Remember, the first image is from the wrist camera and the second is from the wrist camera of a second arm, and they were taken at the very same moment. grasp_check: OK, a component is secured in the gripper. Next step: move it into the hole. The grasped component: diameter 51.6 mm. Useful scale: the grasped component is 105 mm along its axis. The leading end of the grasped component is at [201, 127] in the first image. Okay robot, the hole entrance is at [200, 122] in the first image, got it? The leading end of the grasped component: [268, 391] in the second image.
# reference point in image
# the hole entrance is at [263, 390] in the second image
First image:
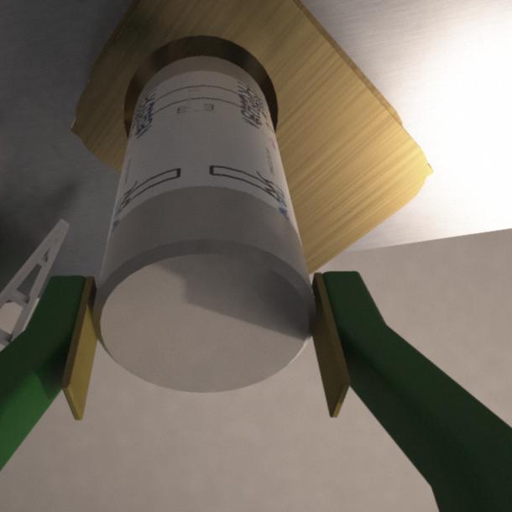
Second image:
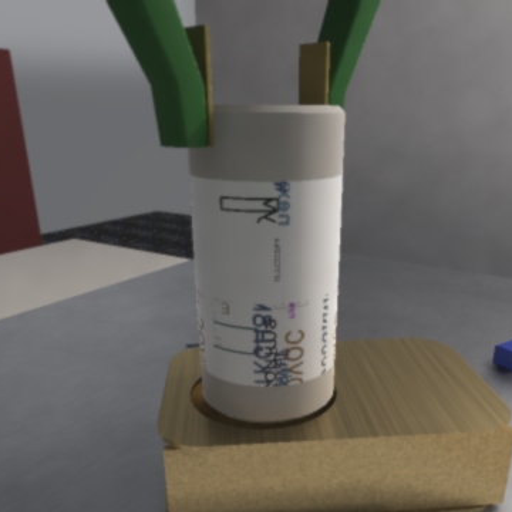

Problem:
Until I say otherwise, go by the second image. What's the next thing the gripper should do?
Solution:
It's lined up and straight, so guide it straight in.
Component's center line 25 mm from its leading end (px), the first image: [201, 160]
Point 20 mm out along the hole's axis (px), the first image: [200, 147]
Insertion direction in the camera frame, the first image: [0.00, -0.74, 0.68]
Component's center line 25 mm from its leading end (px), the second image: [267, 333]
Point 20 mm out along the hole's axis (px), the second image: [263, 344]
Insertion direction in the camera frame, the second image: [-0.01, 0.92, 0.39]
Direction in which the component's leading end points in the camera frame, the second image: [-0.01, 0.92, 0.39]
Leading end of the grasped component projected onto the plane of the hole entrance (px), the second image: [268, 391]
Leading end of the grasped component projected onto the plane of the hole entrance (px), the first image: [201, 127]
